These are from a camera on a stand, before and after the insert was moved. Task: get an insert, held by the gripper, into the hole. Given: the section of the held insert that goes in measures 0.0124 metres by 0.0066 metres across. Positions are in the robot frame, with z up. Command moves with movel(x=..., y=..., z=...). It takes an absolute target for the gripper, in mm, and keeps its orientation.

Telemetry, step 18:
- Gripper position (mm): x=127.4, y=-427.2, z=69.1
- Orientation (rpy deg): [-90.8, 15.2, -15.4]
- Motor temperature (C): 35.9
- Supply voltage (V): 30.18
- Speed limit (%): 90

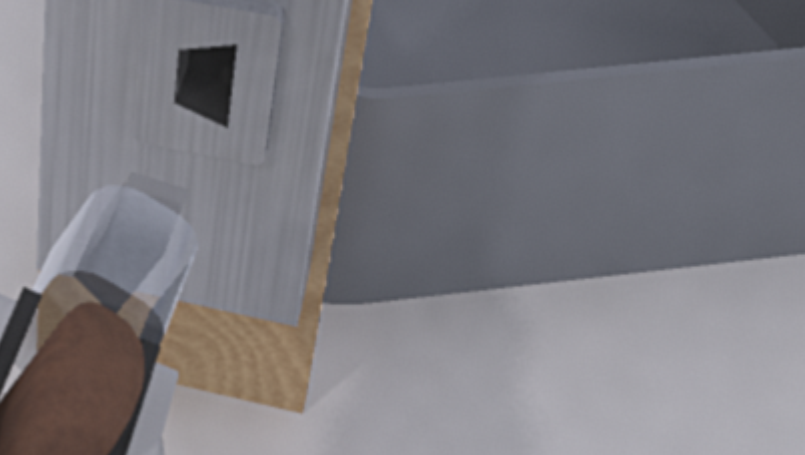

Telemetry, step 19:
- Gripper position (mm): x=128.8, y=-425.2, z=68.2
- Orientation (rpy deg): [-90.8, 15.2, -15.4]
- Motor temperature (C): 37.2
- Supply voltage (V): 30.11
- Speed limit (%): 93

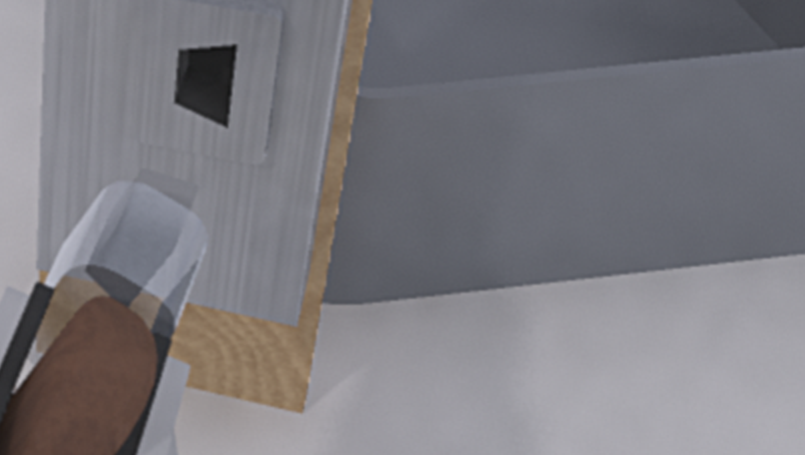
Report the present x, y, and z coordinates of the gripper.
x=128.8, y=-425.2, z=68.2
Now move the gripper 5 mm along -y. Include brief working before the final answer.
Now at x=128.8, y=-425.2, z=68.2
Move by x=0.0, y=-5.0, z=0.0
x: 128.8 + 0.0 = 128.8
y: -425.2 - 5.0 = -430.2
z: 68.2 + 0.0 = 68.2
So: movel(x=128.8, y=-430.2, z=68.2)
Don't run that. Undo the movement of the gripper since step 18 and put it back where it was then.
movel(x=127.4, y=-427.2, z=69.1)
